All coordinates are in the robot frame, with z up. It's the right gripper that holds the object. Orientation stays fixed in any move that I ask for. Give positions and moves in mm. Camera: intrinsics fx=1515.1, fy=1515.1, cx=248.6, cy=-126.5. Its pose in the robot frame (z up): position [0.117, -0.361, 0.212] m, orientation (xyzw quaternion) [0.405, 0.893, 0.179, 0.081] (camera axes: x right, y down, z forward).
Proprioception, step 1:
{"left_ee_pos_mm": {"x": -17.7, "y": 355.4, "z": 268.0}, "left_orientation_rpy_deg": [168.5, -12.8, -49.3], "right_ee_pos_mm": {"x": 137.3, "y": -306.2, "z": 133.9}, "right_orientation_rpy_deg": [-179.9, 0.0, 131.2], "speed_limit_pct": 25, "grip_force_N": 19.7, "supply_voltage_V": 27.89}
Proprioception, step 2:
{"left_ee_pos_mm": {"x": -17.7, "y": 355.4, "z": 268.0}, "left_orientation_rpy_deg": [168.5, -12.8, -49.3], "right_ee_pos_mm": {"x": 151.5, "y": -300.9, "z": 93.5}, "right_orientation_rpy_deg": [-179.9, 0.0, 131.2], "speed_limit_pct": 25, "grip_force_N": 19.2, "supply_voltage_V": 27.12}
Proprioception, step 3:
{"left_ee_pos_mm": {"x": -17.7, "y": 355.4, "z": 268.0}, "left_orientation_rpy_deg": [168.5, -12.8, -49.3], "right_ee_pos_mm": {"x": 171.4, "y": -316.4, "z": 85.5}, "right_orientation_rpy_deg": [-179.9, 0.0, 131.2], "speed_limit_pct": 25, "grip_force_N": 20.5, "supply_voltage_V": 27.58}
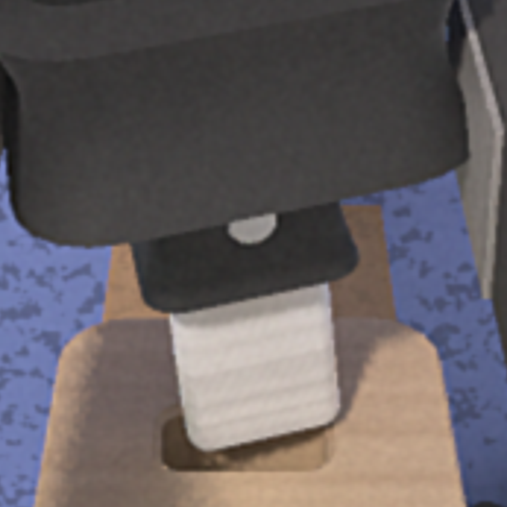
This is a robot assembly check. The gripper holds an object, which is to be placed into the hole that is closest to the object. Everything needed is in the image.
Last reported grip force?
20.5 N

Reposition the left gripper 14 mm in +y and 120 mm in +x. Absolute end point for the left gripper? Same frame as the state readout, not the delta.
{"x": 102.3, "y": 369.4, "z": 268.0}

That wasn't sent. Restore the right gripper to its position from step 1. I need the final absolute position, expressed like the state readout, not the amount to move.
{"x": 137.3, "y": -306.2, "z": 133.9}

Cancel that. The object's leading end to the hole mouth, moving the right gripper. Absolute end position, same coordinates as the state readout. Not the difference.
{"x": 173.9, "y": -316.7, "z": 86.8}
